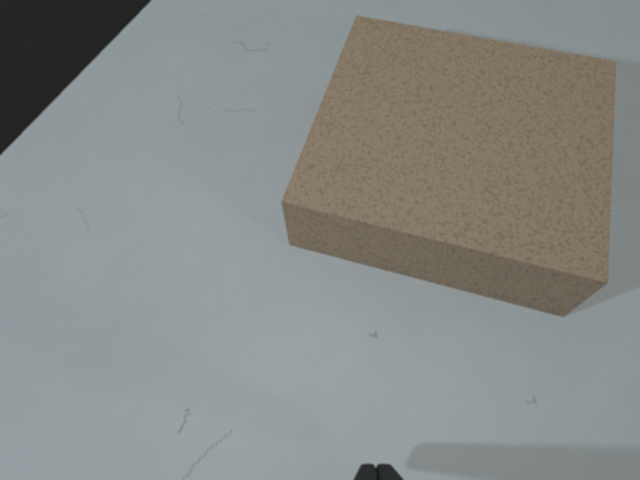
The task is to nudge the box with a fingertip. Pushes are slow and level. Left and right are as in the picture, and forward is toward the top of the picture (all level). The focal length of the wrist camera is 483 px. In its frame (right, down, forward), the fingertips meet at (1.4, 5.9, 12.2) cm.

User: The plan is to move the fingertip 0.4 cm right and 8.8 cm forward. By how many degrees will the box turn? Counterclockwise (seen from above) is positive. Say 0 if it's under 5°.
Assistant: -19
